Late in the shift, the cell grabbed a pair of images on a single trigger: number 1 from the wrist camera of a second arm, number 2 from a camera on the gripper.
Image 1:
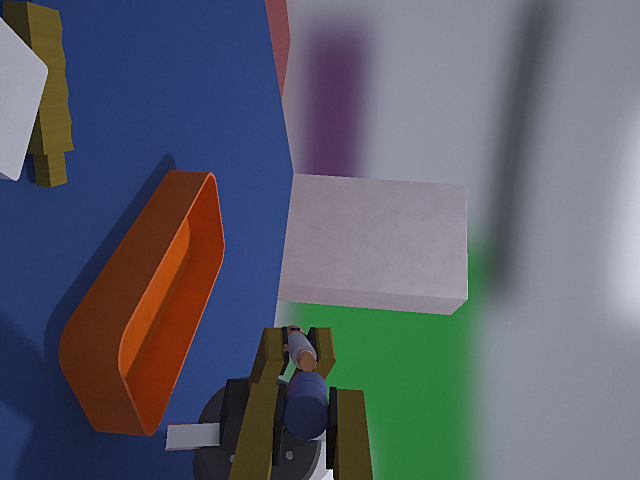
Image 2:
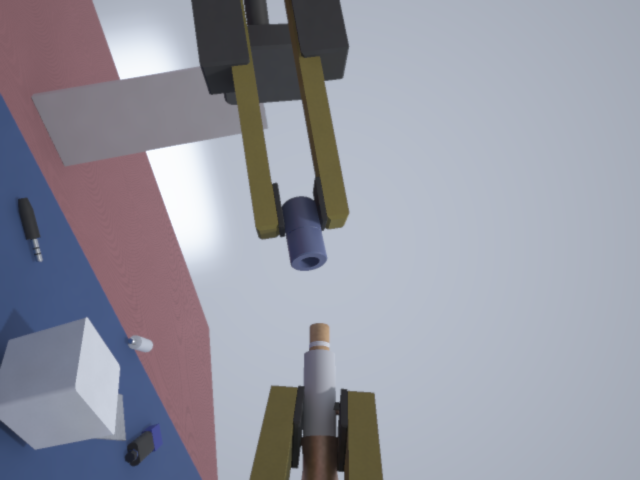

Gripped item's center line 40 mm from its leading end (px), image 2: (319, 461)
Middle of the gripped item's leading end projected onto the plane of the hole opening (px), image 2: (307, 266)
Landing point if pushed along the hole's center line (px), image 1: (306, 381)
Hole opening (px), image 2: (309, 262)
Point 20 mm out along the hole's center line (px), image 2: (319, 316)
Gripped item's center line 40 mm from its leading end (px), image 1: (294, 340)
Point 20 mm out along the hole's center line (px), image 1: (308, 372)
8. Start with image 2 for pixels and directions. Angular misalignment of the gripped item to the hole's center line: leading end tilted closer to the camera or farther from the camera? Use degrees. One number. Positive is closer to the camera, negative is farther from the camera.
-1.1
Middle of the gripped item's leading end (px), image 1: (308, 363)
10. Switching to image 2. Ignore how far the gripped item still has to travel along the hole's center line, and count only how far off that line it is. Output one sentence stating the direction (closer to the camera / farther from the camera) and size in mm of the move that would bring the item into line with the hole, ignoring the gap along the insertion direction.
Move it 3 mm closer to the camera.
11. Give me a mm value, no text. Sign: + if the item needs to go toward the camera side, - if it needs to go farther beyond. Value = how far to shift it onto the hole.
3
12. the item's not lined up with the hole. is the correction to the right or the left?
to the right
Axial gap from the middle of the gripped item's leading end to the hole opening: 22 mm
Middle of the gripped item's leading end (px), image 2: (319, 326)
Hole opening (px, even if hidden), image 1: (307, 389)
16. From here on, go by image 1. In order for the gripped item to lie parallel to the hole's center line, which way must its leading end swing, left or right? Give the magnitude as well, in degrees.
Left, 10.1°
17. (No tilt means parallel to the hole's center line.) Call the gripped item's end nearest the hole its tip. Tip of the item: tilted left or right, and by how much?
Right by 10.1°
